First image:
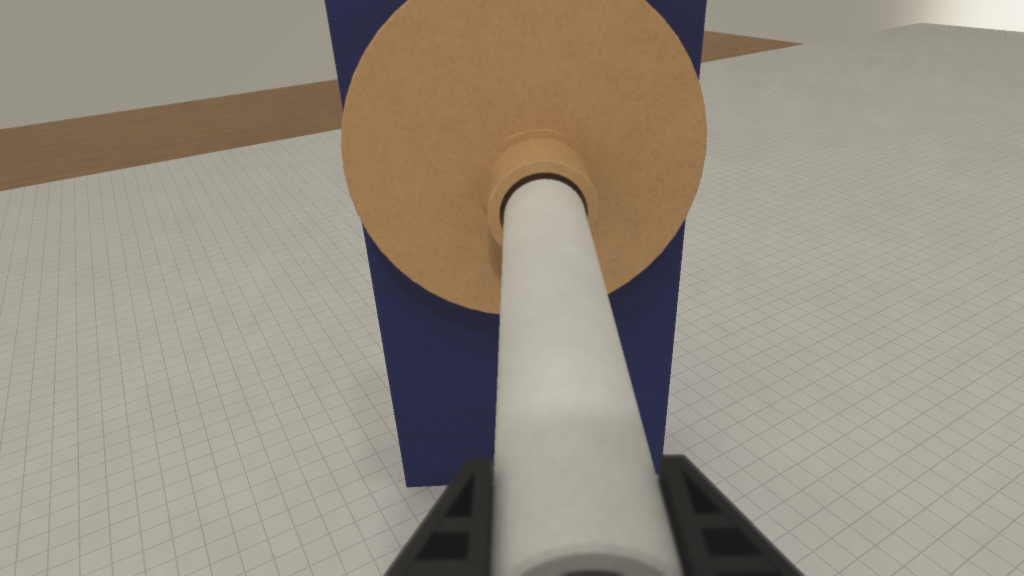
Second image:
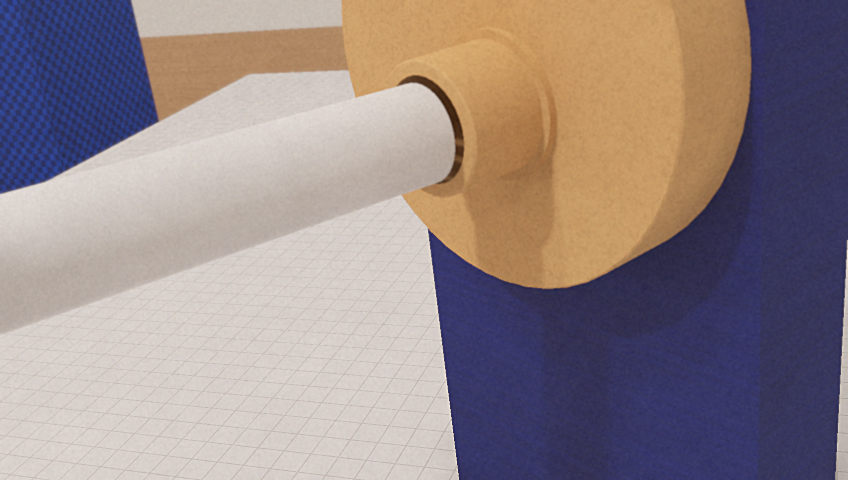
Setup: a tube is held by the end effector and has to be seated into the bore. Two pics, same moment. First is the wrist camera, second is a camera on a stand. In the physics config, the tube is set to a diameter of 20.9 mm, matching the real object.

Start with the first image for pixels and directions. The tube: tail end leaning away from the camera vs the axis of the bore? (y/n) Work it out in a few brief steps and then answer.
If it were straight, the tube would be seen about 24° from end-on
It's seen about 22° from end-on
Its tail end leans 24 - 22 = 2° toward the camera, so its tip points away from the camera
So: no
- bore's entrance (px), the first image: (543, 214)
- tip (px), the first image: (544, 218)
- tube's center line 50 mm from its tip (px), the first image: (555, 315)
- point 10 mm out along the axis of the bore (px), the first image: (546, 230)
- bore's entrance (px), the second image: (425, 130)
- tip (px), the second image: (421, 133)
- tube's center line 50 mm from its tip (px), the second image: (202, 201)
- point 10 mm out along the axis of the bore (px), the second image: (388, 143)
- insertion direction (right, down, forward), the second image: [0.76, -0.34, 0.56]
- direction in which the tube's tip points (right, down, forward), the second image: [0.78, -0.30, 0.55]
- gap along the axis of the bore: 1.4 mm
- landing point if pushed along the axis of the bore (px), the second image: (426, 131)
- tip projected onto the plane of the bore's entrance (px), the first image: (544, 216)
